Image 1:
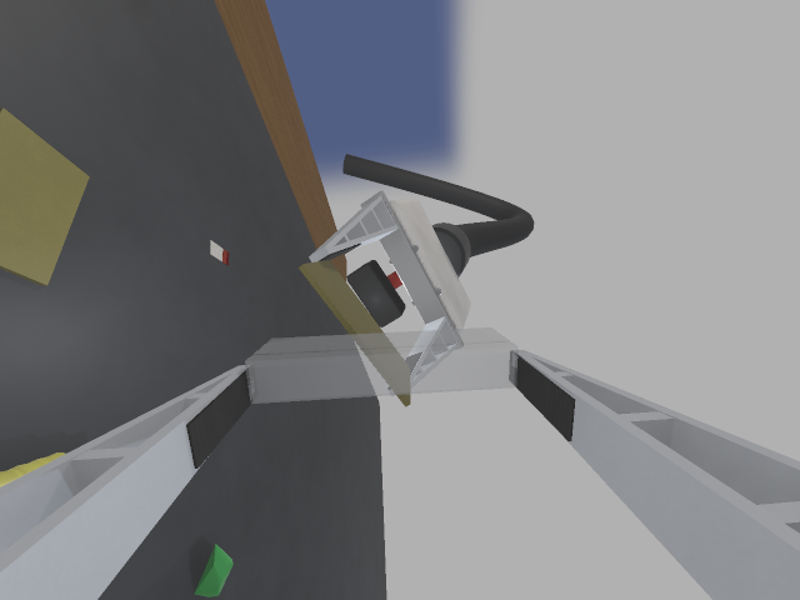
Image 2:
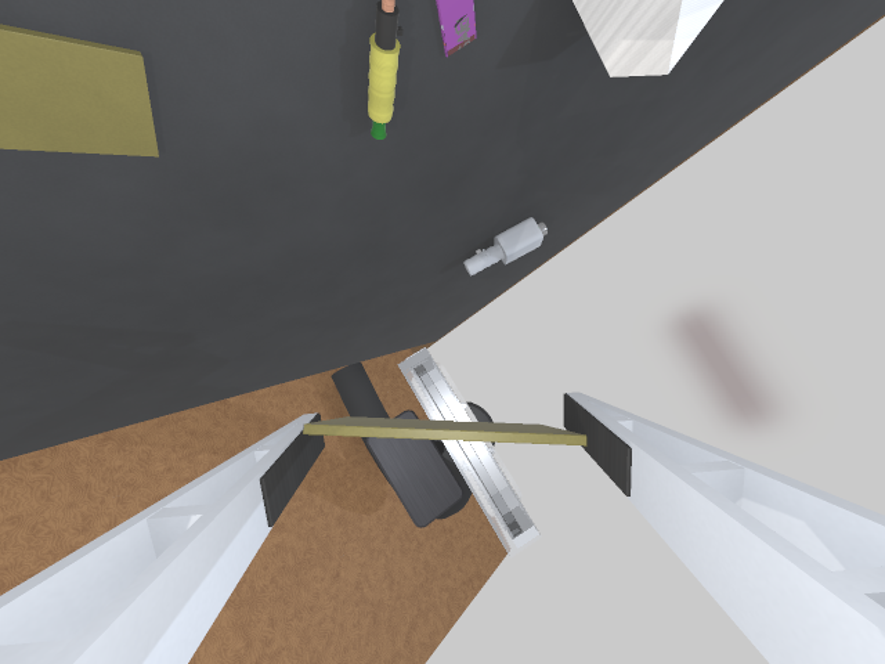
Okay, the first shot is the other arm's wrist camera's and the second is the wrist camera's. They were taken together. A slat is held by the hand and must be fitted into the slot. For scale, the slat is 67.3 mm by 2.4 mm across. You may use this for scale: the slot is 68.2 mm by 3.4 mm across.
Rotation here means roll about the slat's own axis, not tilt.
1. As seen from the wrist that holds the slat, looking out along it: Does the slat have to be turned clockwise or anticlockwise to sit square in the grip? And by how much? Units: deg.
7 degrees anticlockwise
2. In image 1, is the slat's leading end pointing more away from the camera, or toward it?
Toward
